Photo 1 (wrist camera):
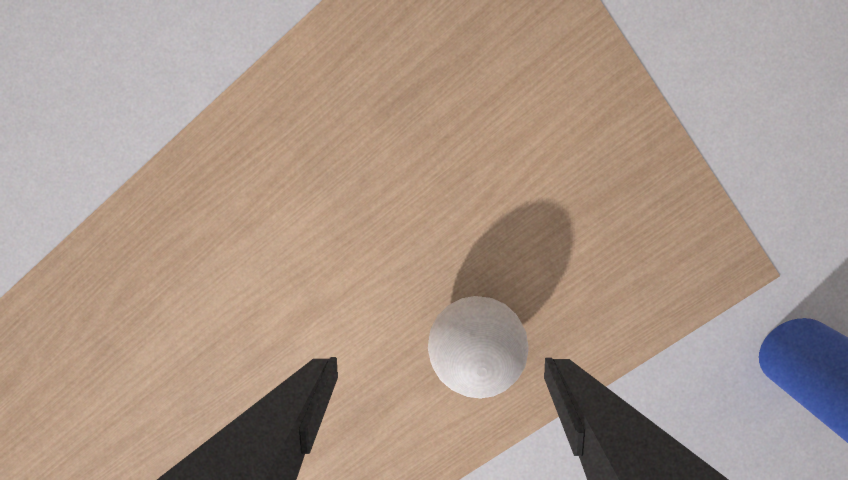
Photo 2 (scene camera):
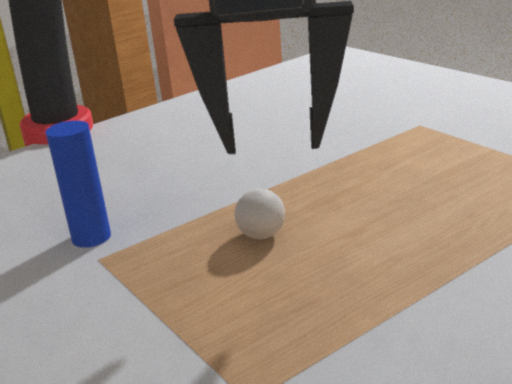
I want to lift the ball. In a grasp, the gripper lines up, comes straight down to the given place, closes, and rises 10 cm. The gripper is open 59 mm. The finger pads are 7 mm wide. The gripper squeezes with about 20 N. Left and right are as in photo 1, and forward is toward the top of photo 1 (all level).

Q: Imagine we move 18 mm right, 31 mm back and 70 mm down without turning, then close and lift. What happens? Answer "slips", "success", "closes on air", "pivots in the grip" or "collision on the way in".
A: success

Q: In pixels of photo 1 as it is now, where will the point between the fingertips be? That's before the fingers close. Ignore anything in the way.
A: (479, 348)

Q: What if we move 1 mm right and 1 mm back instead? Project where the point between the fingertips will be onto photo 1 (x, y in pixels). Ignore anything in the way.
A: (442, 371)

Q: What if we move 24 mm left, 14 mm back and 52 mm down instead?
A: (378, 330)

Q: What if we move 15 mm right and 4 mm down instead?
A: (490, 360)
